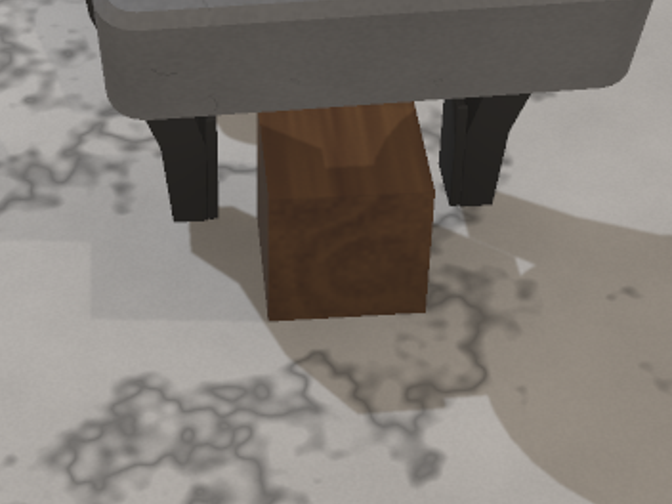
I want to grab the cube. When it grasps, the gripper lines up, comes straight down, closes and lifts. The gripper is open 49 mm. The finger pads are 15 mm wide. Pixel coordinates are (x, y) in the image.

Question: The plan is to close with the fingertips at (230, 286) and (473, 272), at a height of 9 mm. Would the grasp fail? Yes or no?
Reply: No
